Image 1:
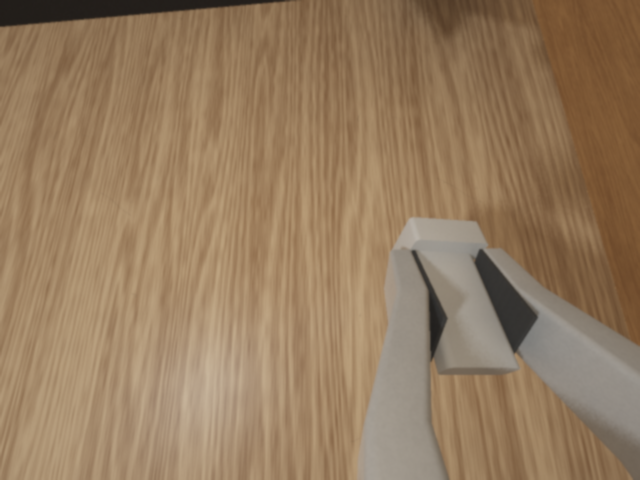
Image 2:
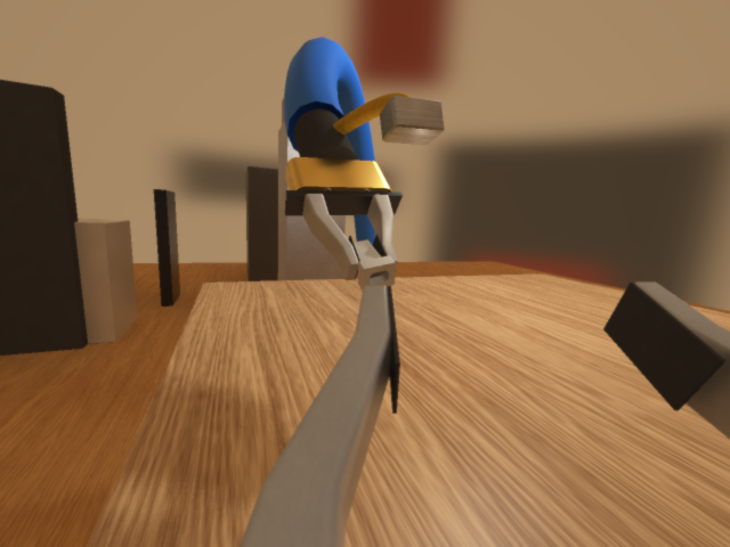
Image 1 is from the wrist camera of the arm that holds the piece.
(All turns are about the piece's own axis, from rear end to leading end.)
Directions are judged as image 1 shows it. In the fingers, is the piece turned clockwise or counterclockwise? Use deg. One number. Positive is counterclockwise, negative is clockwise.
-7.7
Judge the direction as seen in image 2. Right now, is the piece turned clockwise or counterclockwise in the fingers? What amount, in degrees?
Counterclockwise, 7.7°
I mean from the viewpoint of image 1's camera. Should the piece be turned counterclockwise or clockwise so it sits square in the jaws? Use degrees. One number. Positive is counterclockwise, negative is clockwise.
7.7
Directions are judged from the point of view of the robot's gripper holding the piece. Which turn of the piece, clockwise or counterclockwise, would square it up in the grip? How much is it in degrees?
Counterclockwise, 7.7°
